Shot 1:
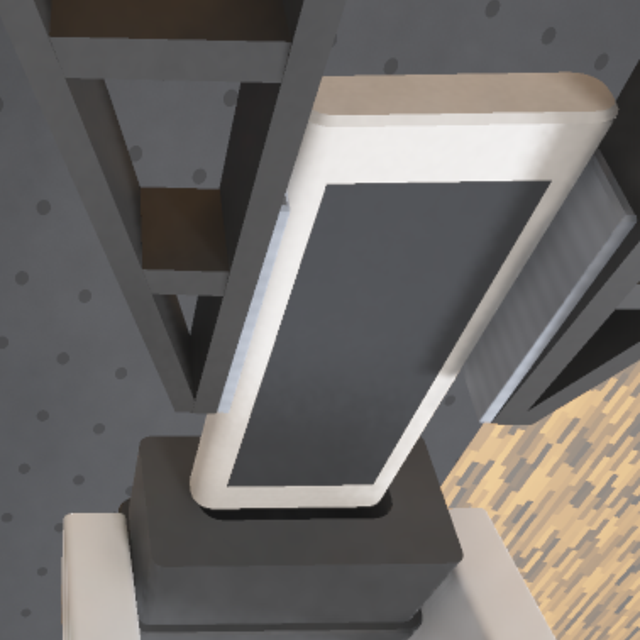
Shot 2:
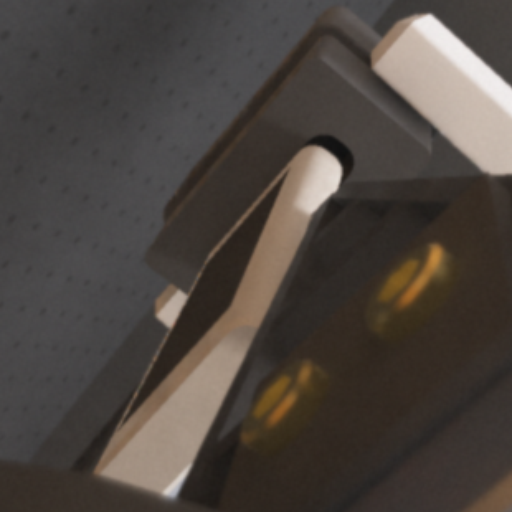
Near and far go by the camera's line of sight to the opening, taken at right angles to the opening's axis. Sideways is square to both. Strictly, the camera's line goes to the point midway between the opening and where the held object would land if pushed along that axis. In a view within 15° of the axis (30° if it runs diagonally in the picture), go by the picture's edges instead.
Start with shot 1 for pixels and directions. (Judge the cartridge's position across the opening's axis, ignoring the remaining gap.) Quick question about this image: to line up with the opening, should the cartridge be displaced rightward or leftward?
It should be displaced rightward.
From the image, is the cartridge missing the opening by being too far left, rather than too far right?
Yes
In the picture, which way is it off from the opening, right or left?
left
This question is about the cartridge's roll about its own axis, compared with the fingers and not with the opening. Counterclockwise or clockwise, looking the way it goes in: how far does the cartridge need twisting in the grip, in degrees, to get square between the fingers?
clockwise, 4 degrees
